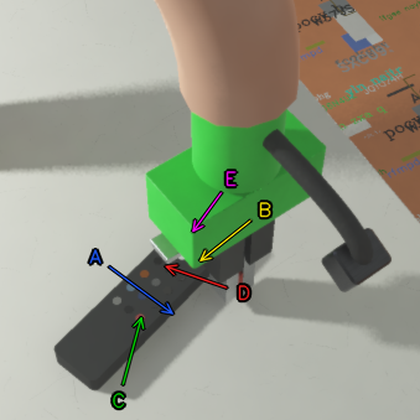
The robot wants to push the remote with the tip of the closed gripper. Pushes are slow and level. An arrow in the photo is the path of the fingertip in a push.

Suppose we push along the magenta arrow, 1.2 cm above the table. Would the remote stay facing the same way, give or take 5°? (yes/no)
yes
